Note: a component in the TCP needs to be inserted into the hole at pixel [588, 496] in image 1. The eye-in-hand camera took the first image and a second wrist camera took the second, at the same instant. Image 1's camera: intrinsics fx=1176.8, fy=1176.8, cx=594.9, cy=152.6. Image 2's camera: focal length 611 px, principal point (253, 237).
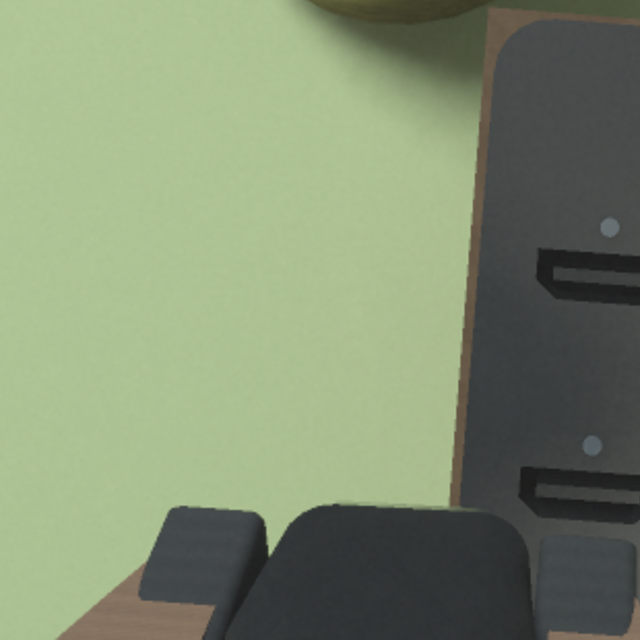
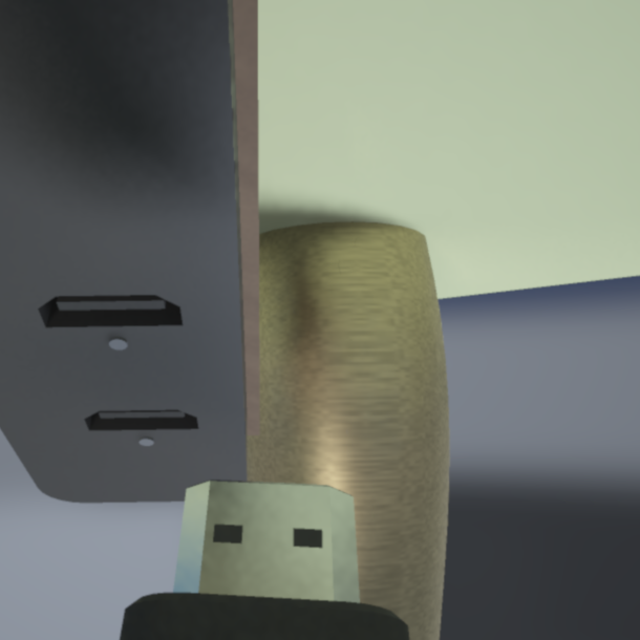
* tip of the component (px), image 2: (269, 491)
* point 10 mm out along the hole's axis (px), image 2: (93, 397)
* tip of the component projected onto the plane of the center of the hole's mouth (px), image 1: (437, 473)
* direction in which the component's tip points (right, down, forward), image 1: [-0.08, 0.00, 1.00]
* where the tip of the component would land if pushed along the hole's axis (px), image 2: (264, 316)
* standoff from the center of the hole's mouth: 18.5 mm
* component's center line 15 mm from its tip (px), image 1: (398, 590)
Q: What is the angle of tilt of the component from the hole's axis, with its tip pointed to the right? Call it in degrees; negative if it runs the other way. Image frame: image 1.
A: -4
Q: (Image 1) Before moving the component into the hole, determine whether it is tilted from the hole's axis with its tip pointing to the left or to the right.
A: left
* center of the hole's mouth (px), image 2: (110, 311)
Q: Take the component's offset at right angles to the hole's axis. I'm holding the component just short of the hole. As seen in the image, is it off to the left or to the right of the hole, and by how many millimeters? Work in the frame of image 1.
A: To the left, 16.2 mm
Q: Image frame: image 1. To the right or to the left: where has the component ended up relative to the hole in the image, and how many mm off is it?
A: To the left, 16.2 mm
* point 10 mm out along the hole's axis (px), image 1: (588, 525)
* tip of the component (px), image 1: (412, 528)
